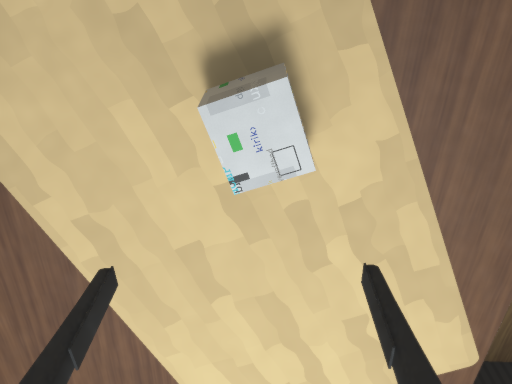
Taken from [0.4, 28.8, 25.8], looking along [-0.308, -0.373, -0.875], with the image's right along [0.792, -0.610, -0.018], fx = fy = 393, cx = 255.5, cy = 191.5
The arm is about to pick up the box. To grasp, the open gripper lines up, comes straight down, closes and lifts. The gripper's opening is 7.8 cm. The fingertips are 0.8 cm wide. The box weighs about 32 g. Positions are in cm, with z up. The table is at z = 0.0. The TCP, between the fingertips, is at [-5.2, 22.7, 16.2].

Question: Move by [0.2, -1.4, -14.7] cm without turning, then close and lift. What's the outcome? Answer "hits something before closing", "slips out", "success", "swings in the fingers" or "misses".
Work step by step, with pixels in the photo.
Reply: Open fingertips: [208, 137] and [327, 135]
Their height above the table: 1.5 cm
Way in: clear.
The fingers overlap it by 2.5 cm from their tips.
Width at the pads: 5.8 cm
Once gripped, the pads press on it about 15° from head-on.
Weight: about 32 g
Center of mass: [259, 128], 0.7 cm horizontally from the middle of where it's gripped
The pads can hold that.
Answer: success
